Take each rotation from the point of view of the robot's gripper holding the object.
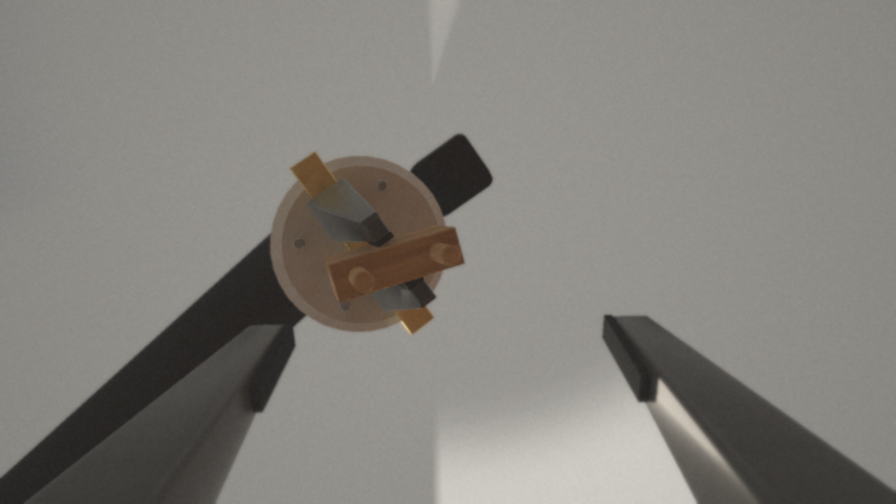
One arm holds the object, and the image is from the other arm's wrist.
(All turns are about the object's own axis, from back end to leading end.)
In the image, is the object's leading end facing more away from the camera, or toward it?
toward
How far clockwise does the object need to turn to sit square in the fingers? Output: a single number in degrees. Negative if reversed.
20
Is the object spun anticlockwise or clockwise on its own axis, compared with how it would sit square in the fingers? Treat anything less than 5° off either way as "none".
anticlockwise
